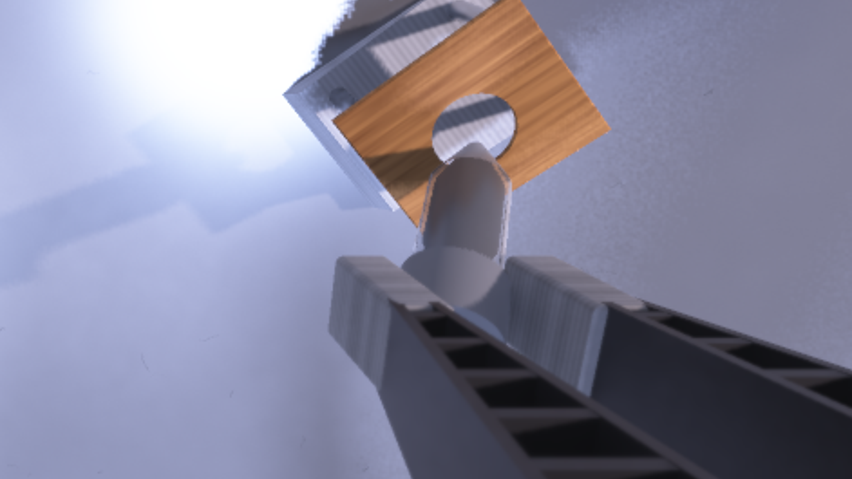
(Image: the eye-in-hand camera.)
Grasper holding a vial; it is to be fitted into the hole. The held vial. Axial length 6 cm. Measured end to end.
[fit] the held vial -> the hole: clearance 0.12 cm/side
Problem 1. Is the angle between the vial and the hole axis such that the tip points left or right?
Right

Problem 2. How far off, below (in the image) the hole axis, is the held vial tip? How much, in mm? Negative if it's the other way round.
3

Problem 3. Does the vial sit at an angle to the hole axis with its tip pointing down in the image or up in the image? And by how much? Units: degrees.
19.5 degrees up

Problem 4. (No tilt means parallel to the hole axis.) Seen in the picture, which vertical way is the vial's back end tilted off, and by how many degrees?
Down, 19.5°

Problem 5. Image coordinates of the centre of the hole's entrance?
(474, 132)

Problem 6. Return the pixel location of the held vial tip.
(475, 148)

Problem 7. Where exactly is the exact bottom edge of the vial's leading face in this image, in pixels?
(473, 155)

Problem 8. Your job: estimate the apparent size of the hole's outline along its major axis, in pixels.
89

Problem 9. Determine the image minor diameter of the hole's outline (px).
72

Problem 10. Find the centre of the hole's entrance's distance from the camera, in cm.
20.8 cm

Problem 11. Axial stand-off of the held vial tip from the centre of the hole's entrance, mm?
2 mm

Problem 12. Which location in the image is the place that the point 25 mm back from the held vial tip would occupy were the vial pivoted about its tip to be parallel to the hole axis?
(525, 188)

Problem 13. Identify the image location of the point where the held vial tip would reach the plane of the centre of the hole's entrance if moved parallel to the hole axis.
(471, 145)

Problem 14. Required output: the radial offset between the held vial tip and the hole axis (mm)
3

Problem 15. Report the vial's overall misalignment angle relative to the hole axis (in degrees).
29.2
